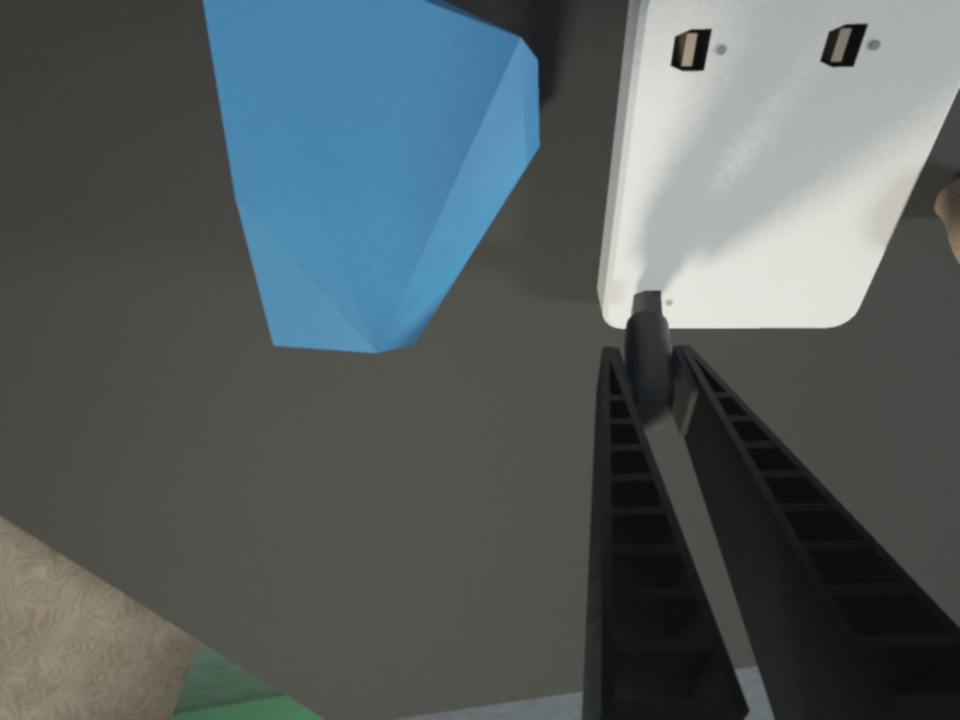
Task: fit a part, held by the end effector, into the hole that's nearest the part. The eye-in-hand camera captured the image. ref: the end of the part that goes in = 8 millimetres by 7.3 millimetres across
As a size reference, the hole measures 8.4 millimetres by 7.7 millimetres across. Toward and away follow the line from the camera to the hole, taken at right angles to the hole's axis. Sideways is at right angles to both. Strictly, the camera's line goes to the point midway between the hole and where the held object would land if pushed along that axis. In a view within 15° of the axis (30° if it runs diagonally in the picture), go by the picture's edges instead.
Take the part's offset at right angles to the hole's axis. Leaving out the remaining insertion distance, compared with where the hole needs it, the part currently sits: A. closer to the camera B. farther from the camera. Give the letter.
A

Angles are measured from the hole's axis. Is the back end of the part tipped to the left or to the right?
left

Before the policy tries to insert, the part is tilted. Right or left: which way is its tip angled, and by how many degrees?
Right, 8 degrees

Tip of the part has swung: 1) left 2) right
2

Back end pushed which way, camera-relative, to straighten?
Away from the camera.

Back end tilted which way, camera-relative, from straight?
Toward the camera.

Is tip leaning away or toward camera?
away
